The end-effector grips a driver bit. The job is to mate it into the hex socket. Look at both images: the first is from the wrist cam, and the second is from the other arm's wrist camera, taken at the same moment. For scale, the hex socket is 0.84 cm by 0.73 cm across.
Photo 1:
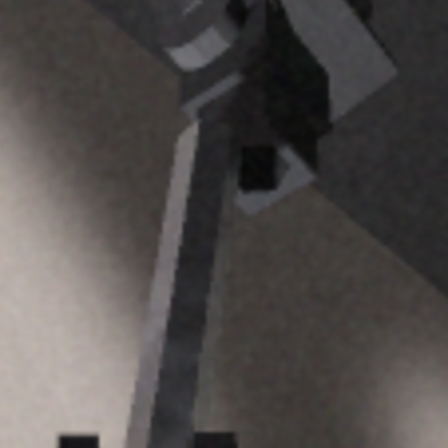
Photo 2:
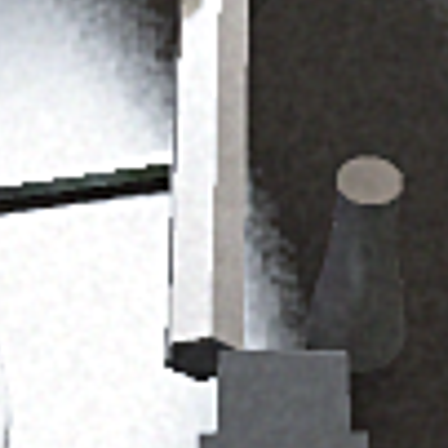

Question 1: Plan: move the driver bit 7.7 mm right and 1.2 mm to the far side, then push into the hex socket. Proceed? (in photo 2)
No. Swing the driver bit's rear end 6° to the far side, pivoting on its tip. Twist it 18° counterclockwise, as seen from its rear end. Then make that move, and push it straight in.
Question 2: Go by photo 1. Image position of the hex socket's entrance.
(257, 169)
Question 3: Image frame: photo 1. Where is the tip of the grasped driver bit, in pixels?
(211, 140)
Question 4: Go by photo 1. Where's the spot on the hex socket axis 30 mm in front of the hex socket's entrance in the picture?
(259, 334)
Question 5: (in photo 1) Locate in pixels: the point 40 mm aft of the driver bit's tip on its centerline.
(173, 387)
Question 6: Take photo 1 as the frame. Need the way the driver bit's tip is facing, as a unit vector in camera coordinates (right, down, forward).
[0.14, -0.77, 0.62]
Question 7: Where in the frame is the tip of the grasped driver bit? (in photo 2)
(202, 363)
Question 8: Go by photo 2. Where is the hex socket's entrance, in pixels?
(283, 384)
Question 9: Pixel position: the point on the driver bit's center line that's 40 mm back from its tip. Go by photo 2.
(211, 43)
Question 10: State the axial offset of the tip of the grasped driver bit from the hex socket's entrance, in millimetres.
1.3 mm
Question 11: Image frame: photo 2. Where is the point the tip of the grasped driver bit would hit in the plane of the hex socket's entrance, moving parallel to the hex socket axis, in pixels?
(202, 373)
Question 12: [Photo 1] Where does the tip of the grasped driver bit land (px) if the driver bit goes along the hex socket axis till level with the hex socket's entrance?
(211, 134)
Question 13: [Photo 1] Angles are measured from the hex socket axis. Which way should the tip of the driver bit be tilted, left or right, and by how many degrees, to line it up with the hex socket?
Left, 5 degrees
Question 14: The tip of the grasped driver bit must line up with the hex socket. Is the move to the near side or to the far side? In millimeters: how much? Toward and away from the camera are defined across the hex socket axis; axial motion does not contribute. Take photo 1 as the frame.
Far side, 5.3 mm
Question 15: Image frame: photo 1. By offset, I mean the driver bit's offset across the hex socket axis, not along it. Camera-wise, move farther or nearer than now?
Farther
